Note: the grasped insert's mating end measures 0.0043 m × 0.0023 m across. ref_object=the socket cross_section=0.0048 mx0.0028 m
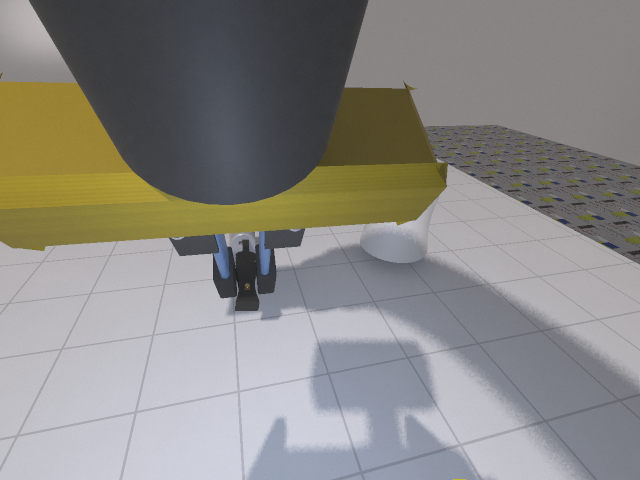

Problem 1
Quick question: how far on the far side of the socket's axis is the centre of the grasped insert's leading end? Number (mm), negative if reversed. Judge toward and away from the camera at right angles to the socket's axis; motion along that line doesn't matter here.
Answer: -2.1
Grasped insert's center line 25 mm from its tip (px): (246, 265)
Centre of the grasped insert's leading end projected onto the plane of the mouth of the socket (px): (245, 240)
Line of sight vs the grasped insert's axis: 37 degrees
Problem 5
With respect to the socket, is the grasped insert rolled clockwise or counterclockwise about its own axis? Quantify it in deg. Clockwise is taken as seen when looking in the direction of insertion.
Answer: Hard to tell from this view: somewhere between 21 degrees clockwise and 22 degrees counterclockwise. A closer look or another angle would help.
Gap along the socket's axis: 0.6 mm
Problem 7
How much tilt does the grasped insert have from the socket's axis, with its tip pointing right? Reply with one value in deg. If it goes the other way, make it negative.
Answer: +1
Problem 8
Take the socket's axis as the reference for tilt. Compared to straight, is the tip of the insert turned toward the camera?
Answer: Yes
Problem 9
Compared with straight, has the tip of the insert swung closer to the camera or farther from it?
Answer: closer
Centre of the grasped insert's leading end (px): (245, 240)
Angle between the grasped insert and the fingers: 61 degrees
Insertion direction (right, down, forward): [-0.20, -0.49, 0.85]
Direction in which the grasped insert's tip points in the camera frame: [-0.18, -0.57, 0.80]
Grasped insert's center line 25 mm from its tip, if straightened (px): (246, 262)
